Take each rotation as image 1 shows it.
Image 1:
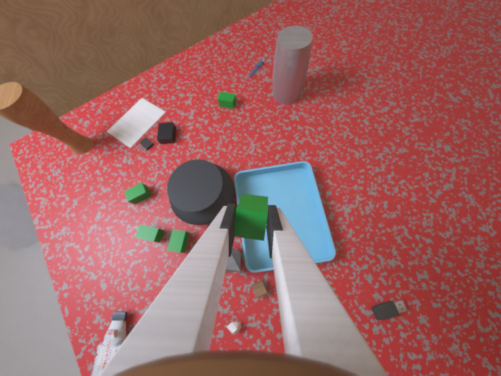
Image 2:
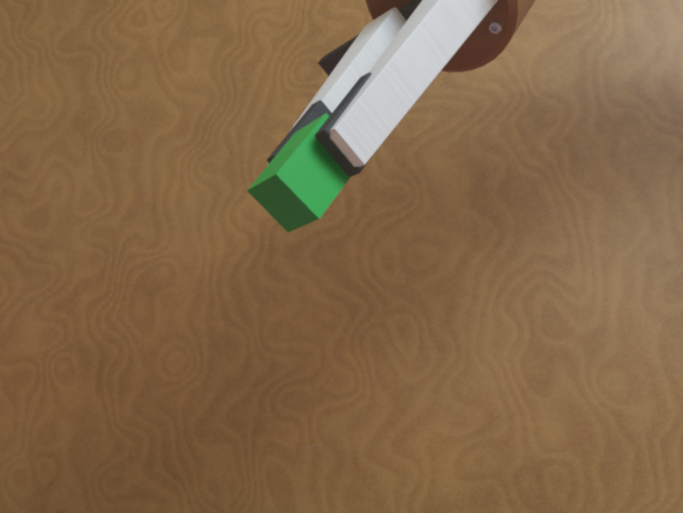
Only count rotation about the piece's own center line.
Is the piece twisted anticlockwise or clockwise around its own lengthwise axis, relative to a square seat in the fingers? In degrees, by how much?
Clockwise, 4°
